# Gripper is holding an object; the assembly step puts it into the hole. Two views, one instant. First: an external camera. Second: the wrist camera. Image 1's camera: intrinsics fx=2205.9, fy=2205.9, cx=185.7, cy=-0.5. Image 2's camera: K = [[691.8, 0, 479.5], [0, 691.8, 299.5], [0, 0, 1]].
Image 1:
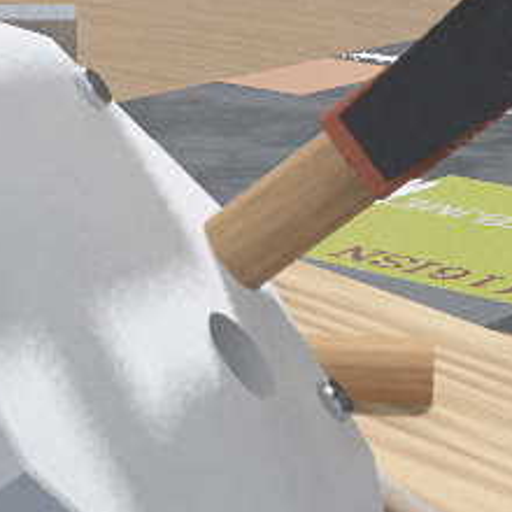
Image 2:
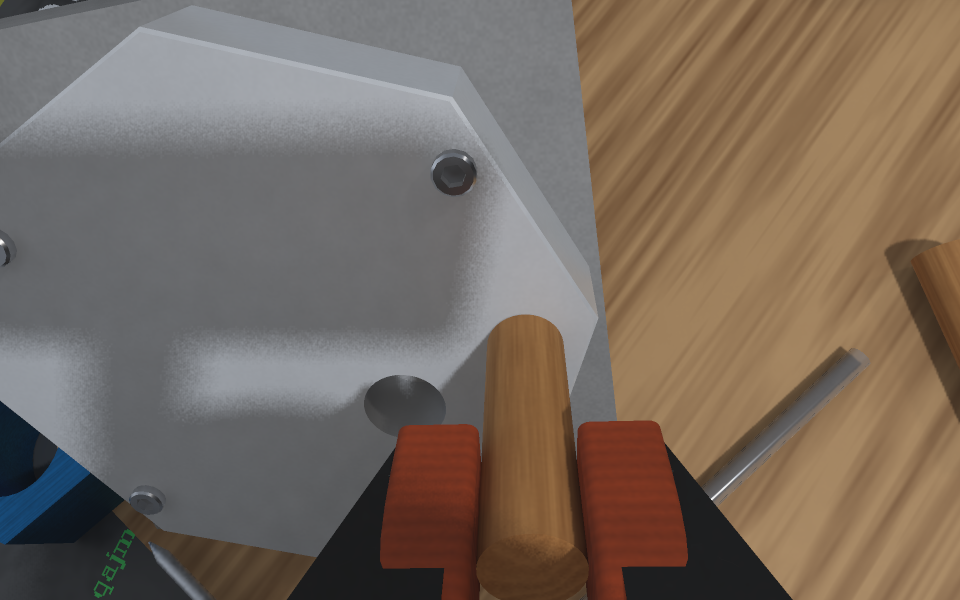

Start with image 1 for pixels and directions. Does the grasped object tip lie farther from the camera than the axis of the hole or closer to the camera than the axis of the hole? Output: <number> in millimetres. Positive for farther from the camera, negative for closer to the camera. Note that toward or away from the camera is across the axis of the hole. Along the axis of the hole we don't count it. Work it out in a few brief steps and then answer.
Image 1: tip at [231, 254], hole at [242, 356]
Image 2: tip at [525, 346], hole at [404, 407]
Let g be the gap along the axis, d the offset away from image 1's camera, and s the offset downward in image 1
s ≈ -11.8 mm
In image 1 it looks 6.9 mm out along the axis: 0.94 g + 0.33 d + 0.01 s = 6.9
In image 2 it looks 16.4 mm across the axis (right is positive): 0.96 d + 0.29 s = 16.4
Solving: g = 0.2 mm, d = 20.6 mm
Answer: 20.6

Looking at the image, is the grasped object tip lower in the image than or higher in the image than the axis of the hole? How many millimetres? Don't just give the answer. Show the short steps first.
Tip at [231, 254], hole at [242, 356]
Gap along the axis ≈ 0.2 mm
Pushed straight in, it lands at [230, 255]
Its miss has a component of 88.4 px up in the image
Scale that way ≈ 7.48 px/mm
Offset = 88.4 / 7.48 = 11.8 mm
Answer: Higher, 11.8 mm
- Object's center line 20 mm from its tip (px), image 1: [342, 171]
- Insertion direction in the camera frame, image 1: [-0.76, 0.60, 0.26]
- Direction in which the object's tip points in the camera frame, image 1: [-0.76, 0.60, 0.25]
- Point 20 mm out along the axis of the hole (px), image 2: [385, 499]
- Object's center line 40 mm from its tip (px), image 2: [532, 563]
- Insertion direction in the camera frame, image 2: [0.04, -0.53, 0.85]
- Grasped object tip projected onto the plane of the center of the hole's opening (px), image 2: [525, 345]
